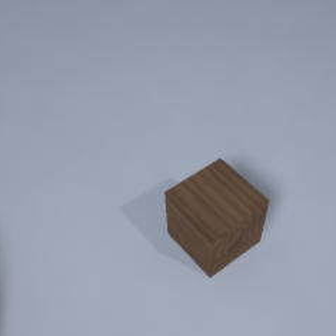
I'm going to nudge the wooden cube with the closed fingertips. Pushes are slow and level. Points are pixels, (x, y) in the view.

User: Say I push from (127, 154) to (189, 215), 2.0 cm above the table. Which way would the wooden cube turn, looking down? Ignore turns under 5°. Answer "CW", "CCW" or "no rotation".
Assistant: CCW
